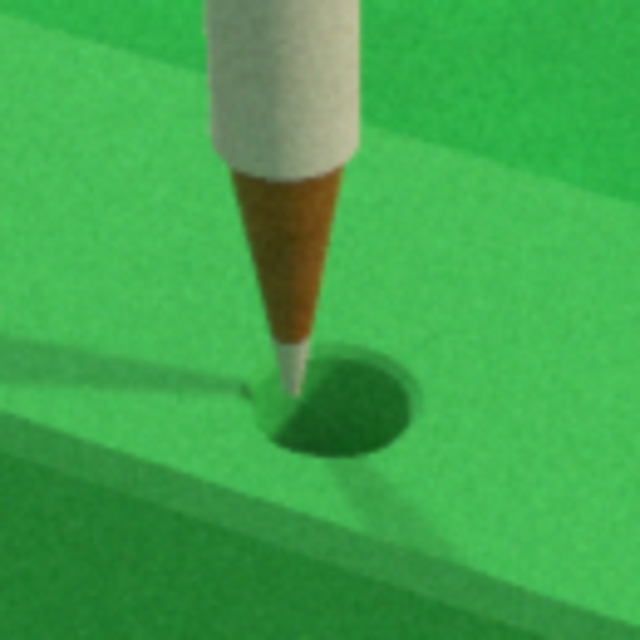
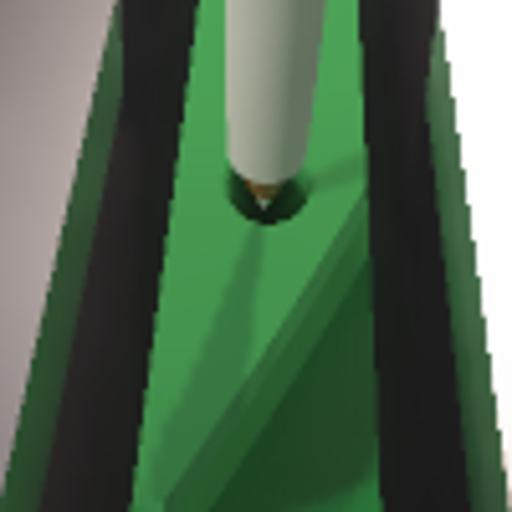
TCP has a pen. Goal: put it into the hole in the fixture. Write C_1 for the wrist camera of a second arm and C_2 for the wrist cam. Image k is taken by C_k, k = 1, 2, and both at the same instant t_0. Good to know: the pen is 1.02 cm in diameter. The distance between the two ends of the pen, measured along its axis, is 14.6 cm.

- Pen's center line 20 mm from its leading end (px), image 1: [286, 169]
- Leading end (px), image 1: [292, 392]
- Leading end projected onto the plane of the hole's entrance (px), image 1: [292, 393]
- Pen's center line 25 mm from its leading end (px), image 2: [267, 142]
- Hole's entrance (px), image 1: [331, 399]
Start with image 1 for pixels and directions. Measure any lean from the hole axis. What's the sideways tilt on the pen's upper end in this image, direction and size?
Left, 2°
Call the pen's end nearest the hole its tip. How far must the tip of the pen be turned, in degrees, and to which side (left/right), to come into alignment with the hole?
2 degrees, left
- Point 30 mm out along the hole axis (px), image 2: [271, 101]
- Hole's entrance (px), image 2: [268, 186]
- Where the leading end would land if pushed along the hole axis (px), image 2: [263, 203]
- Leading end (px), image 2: [263, 203]
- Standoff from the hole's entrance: 0.0 cm
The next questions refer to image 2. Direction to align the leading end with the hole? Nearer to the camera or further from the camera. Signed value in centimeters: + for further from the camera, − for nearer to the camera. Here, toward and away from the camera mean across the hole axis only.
+0.3
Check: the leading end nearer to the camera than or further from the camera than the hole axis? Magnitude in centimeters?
0.3 cm nearer
